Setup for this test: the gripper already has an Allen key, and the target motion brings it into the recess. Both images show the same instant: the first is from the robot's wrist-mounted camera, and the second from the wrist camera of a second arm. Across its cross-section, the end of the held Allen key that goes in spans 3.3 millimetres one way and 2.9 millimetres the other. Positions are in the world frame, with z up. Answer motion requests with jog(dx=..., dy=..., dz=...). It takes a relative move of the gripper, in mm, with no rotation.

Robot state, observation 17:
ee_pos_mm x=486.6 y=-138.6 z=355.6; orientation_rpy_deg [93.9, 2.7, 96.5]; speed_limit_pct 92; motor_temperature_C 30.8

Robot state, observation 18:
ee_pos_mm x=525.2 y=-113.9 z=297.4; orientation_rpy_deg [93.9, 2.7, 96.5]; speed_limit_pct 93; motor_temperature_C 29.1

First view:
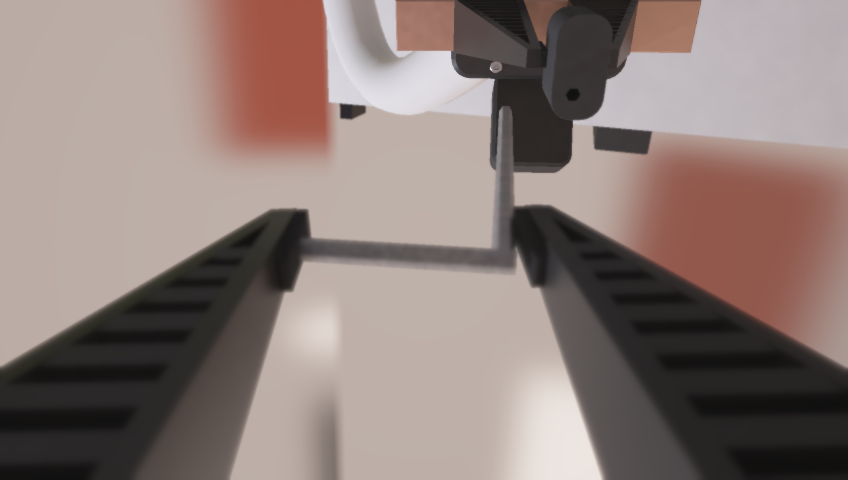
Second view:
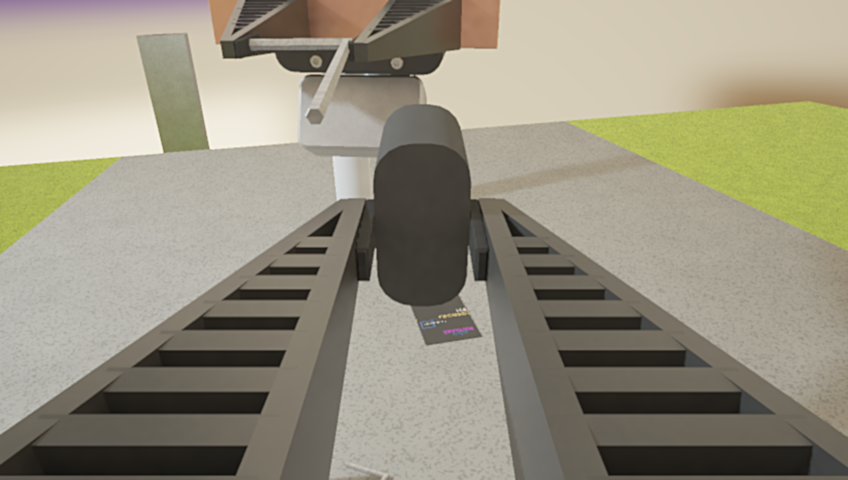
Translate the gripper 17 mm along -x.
jog(dx=-17.0, dy=0.0, dz=0.0)
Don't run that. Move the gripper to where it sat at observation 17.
jog(dx=-38.6, dy=-24.7, dz=58.2)
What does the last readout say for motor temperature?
29.1 C
